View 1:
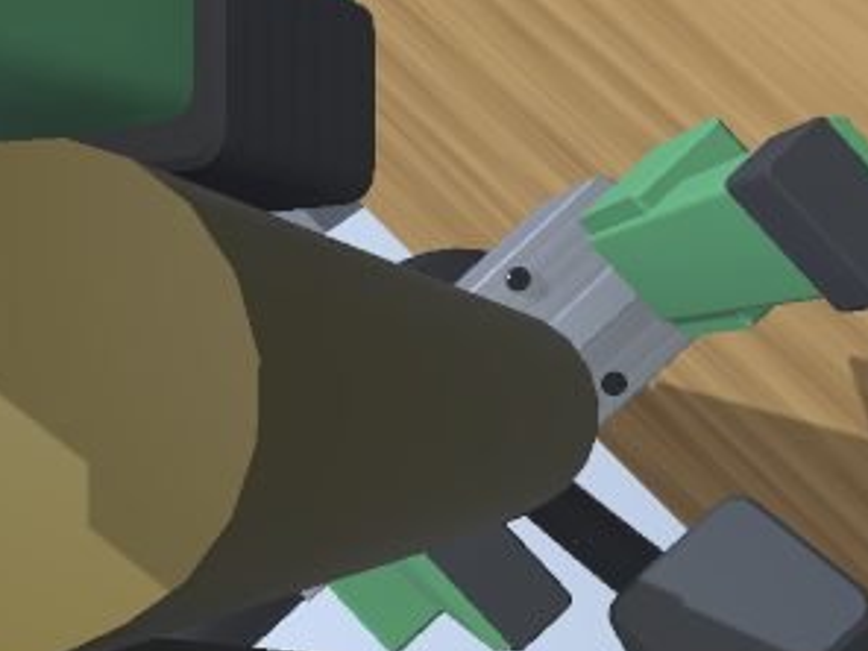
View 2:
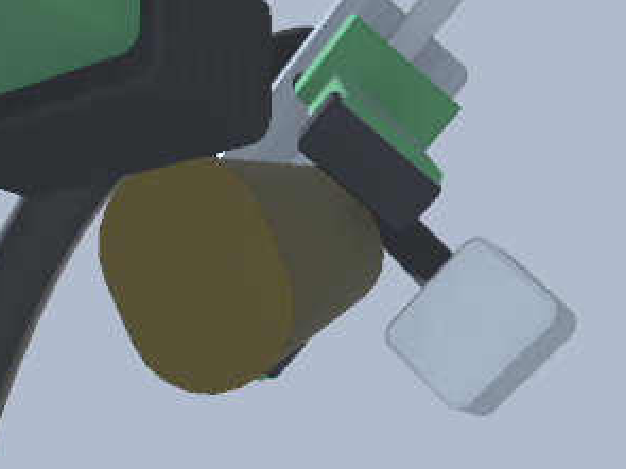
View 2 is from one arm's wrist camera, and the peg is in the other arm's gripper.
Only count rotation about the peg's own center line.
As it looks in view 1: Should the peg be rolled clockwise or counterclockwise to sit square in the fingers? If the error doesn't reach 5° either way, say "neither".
Clockwise
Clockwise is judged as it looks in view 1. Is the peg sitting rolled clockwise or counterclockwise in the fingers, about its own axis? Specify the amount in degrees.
25° counterclockwise
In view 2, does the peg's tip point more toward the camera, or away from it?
Toward
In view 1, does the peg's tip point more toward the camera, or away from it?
Away
